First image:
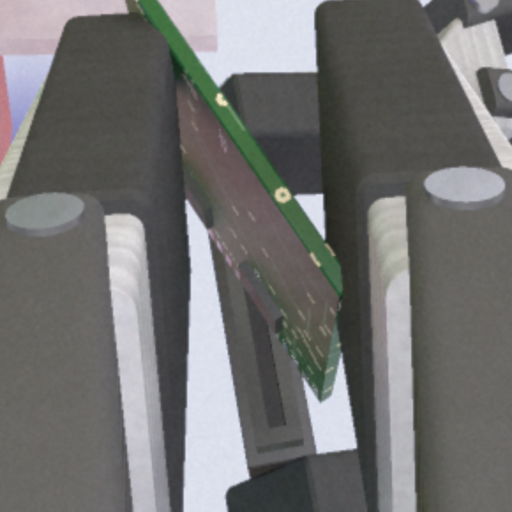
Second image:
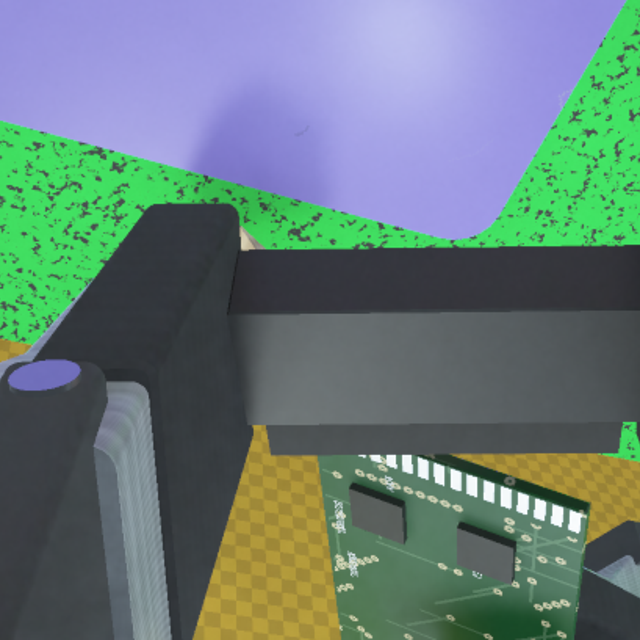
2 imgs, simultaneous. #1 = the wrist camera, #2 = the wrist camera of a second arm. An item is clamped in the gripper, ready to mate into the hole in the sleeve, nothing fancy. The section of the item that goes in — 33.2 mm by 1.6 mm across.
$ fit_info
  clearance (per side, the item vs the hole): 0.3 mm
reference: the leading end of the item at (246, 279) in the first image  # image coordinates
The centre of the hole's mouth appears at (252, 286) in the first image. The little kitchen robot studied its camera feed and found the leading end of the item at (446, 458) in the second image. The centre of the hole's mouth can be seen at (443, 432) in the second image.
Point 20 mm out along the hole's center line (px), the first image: (248, 245)
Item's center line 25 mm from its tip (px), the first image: (240, 222)
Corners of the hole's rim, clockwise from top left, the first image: (220, 159), (236, 156), (286, 425), (268, 428)
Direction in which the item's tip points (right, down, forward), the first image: [0.05, 0.43, 0.90]
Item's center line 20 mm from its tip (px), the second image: (447, 556)
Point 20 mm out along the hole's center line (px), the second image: (445, 535)
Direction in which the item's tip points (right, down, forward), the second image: [-0.03, -0.76, -0.65]
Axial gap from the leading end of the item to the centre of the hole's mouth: 5.5 mm
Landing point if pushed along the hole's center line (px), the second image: (446, 428)
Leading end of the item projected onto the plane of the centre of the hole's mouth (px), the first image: (247, 289)
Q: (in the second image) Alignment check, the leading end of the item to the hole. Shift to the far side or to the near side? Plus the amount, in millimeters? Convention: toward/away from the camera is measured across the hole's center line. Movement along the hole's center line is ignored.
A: Near side, 0.6 mm
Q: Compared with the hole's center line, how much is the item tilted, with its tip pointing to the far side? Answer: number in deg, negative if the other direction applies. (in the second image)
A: 0
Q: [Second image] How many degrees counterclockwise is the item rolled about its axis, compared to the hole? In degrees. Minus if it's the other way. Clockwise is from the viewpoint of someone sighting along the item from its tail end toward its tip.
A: +23
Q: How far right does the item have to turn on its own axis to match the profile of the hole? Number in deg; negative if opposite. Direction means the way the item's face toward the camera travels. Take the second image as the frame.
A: +23
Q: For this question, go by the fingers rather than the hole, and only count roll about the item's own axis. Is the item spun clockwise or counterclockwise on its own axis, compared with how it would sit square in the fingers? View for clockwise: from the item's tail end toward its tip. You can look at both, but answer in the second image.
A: Counterclockwise
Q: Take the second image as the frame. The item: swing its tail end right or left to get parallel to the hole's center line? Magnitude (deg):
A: 0°
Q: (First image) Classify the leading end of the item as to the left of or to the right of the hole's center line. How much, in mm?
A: Left, 0.5 mm
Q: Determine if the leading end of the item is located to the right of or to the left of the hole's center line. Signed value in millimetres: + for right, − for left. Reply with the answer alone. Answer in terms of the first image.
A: -0.5
